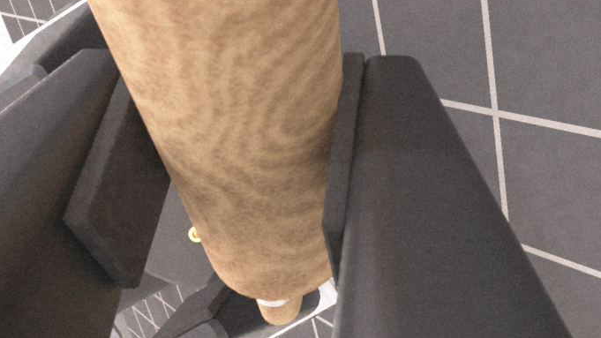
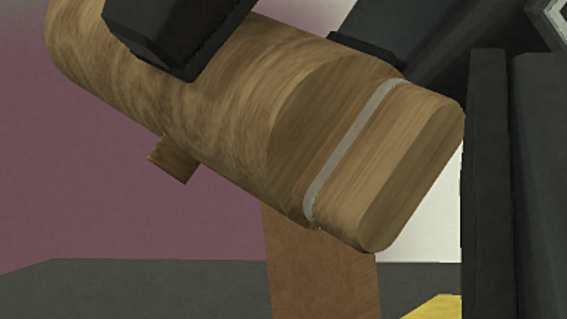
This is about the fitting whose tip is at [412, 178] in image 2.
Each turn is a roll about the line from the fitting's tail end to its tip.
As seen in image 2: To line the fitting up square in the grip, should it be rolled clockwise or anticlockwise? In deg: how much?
Clockwise, 4.2°
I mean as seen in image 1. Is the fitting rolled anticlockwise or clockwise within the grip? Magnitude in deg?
Clockwise, 4.2°
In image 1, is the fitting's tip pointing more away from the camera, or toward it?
Away
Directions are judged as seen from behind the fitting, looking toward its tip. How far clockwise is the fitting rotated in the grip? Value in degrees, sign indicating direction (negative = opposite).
4.2
